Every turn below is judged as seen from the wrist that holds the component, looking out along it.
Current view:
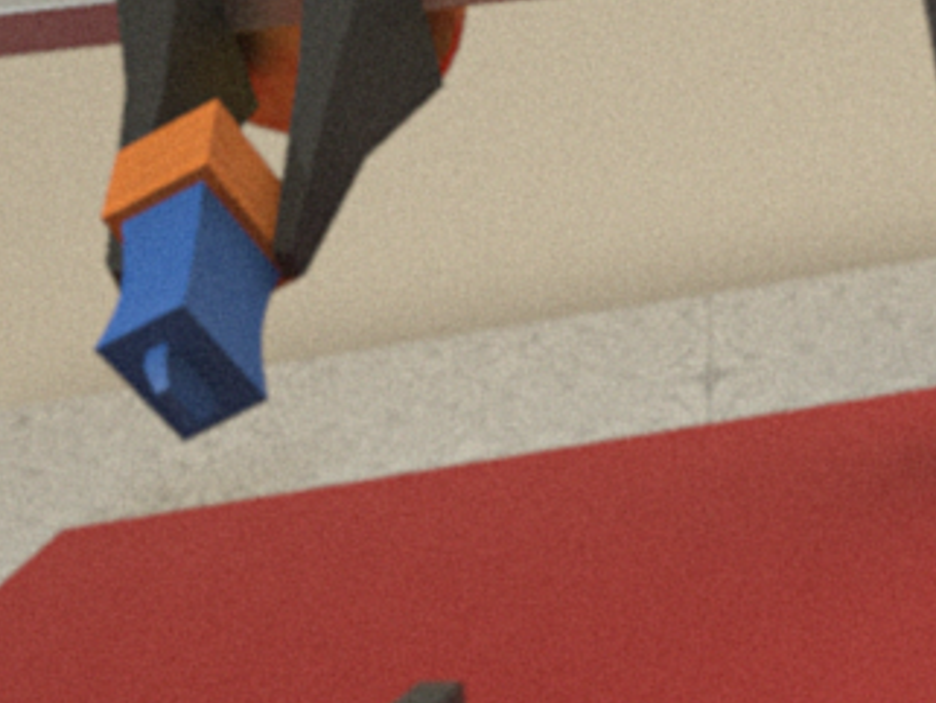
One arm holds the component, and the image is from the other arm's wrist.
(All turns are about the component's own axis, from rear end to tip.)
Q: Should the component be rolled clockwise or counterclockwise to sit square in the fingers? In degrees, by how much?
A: counterclockwise, 18.9°
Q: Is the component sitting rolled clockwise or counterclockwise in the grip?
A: clockwise
